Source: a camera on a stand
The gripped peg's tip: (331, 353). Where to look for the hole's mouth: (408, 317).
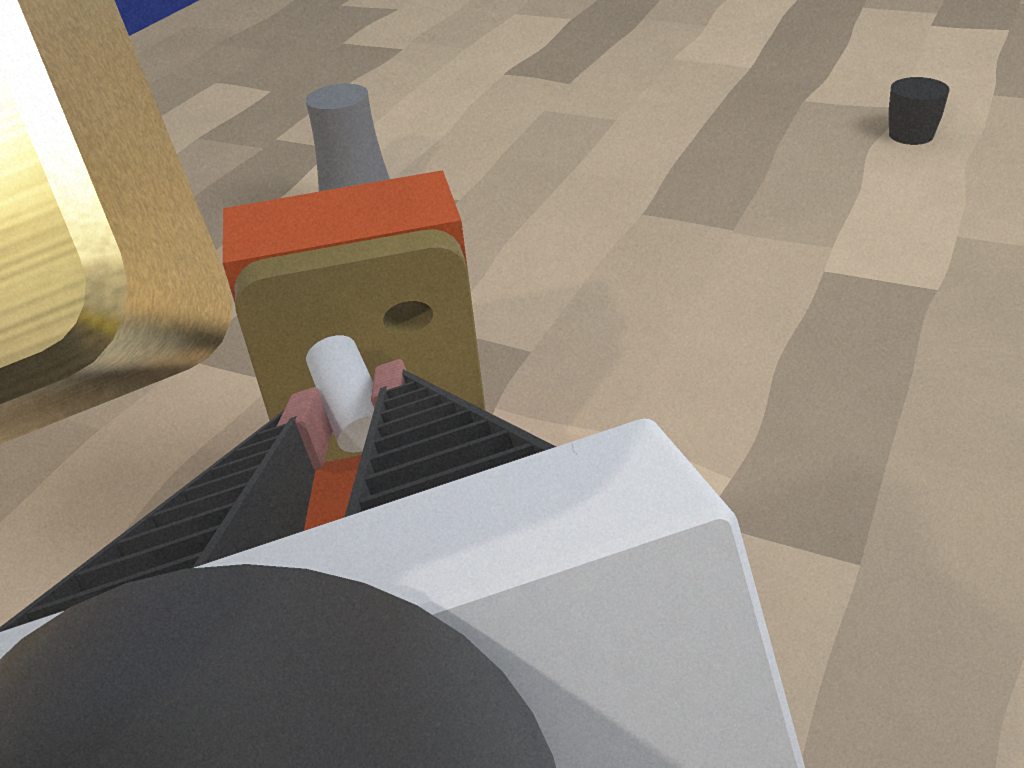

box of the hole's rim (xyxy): [383, 300, 433, 333]
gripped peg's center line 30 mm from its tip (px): (360, 423)
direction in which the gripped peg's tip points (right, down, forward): [-0.36, -0.57, 0.74]
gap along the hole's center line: 0.010 m
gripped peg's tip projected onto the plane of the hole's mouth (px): (328, 331)
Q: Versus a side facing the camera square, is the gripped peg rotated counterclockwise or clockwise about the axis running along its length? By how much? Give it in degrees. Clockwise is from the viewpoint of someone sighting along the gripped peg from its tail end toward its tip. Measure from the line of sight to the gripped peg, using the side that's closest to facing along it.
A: counterclockwise, 2°
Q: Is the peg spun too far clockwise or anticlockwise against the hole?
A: anticlockwise
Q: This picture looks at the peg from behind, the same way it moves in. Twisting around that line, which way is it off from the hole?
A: Counterclockwise.
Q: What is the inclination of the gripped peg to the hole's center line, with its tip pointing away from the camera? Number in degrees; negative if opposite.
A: 0
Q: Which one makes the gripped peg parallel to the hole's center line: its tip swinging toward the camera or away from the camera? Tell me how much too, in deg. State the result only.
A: 0°
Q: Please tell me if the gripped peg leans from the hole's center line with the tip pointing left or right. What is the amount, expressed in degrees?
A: left, 9°
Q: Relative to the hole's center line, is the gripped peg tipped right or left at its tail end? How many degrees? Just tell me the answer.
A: right, 9°
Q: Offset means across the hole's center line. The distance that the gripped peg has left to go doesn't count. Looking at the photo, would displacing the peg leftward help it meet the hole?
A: No
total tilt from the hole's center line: 9°
